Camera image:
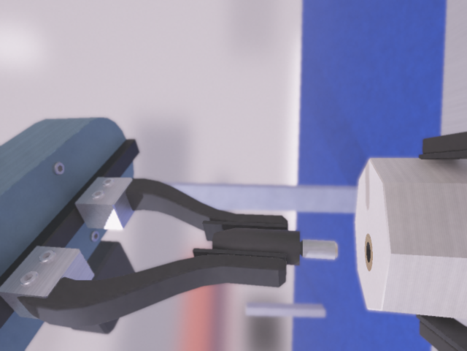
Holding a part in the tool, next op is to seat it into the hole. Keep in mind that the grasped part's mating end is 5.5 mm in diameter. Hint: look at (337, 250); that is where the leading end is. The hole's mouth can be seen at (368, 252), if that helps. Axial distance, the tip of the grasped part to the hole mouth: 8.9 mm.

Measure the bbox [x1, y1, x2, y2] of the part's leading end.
[336, 243, 337, 256]
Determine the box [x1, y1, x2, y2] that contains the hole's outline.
[366, 241, 370, 262]
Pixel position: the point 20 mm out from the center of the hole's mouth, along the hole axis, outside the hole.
(299, 248)
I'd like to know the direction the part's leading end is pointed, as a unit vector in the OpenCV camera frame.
[0.98, 0.01, -0.21]
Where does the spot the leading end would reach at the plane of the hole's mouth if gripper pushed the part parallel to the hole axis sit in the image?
(368, 252)
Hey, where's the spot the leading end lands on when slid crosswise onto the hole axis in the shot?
(337, 250)
